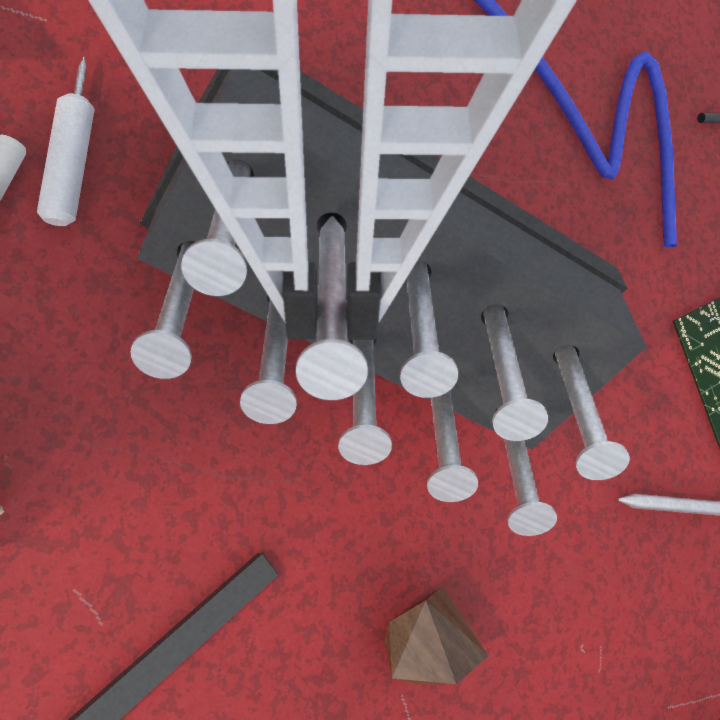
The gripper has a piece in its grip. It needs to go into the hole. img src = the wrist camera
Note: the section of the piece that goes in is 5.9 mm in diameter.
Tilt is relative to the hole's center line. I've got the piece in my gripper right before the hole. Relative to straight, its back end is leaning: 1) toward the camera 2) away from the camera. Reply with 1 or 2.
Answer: 1

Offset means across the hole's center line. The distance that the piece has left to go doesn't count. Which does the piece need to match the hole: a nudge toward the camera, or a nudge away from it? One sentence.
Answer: It needs a nudge away from the camera.

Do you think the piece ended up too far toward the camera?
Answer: Yes

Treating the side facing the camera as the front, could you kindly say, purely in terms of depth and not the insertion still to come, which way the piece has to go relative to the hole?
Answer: Toward the back
